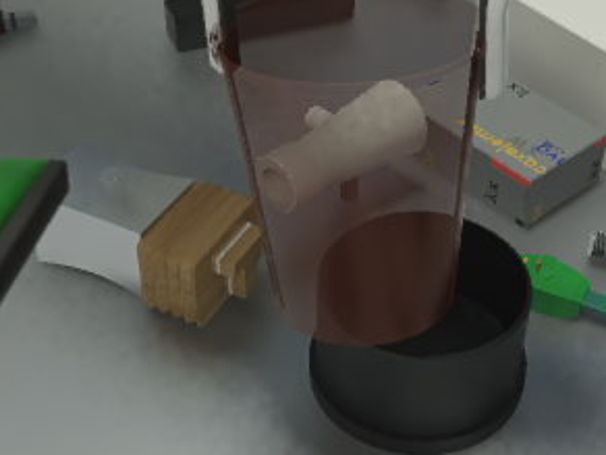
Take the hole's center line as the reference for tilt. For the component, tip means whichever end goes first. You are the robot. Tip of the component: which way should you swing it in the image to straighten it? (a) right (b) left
b
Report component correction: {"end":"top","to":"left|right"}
{"end":"top","to":"right"}
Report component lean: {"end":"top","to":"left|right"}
{"end":"top","to":"left"}
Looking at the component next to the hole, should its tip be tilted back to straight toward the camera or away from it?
Its tip should be tilted back away from the camera.
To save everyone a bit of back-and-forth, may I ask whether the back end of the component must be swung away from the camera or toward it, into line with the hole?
Toward
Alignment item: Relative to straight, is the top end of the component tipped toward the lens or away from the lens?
The top end is tipped 9° away from the lens.
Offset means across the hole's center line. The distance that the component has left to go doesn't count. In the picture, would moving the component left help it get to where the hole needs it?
No
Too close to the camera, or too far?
Too close.
